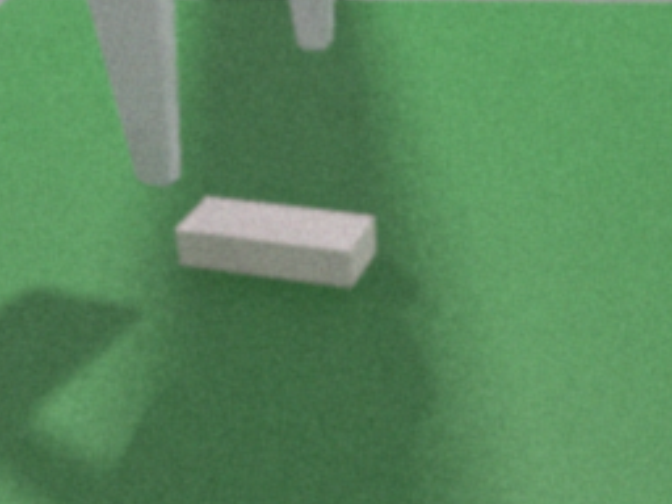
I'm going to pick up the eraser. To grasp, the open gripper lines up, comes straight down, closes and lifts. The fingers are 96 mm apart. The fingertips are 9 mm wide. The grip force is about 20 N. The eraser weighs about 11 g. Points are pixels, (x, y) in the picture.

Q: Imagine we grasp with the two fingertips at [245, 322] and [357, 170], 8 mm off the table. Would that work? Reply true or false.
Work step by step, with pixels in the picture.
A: Way in: clear.
The fingers overlap it by 4 mm from their tips.
Width at the pads: 21 mm
Once gripped, the pads press on it head-on.
Weight: about 11 g
Center of mass: [276, 240], 10 mm horizontally from the middle of where it's gripped
The pads can hold that.
Answer: true
